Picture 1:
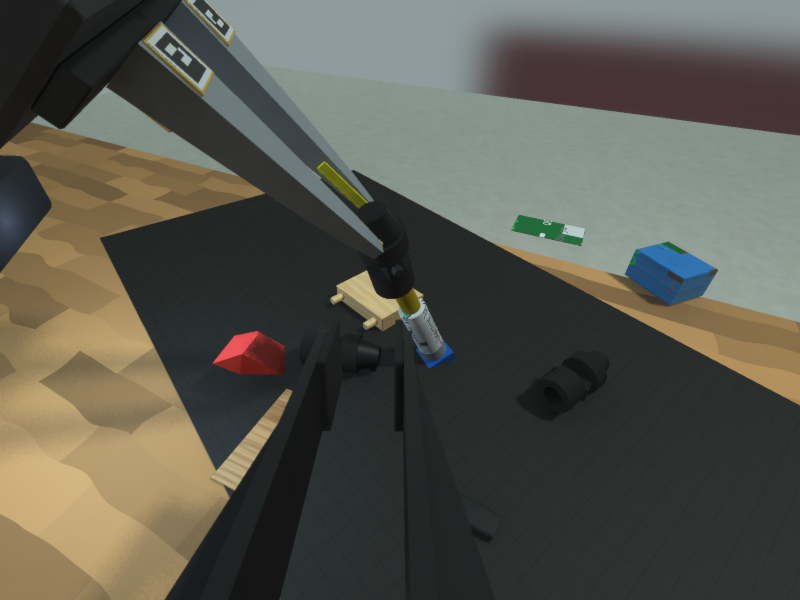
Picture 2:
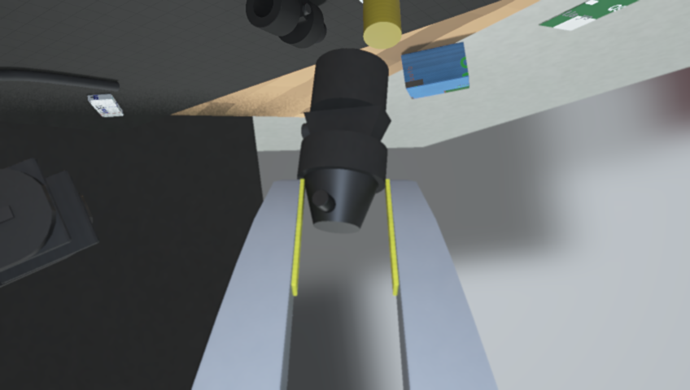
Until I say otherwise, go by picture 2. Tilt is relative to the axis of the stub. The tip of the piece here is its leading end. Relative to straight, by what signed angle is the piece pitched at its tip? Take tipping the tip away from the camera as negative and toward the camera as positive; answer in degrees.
+8°

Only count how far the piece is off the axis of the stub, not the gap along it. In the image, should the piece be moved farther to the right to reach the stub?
Yes

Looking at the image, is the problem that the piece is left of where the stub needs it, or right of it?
It's left of it.

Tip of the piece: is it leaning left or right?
Right.

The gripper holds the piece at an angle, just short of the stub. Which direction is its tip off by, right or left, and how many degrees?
Right, 6 degrees

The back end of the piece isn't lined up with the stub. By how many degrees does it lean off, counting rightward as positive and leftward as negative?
-6°
